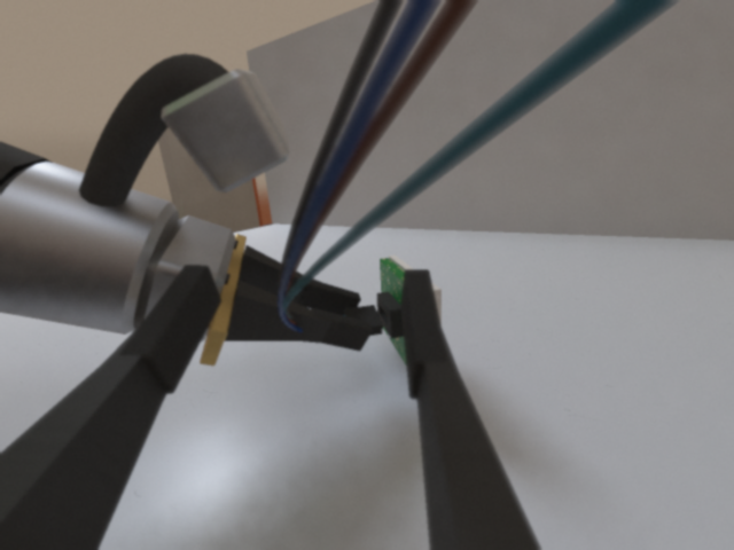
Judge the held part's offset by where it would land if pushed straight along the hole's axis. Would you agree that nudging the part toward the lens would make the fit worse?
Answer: Yes

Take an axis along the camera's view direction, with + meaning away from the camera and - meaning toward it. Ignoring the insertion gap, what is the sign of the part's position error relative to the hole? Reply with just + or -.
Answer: -

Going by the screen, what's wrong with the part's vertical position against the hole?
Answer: It's low
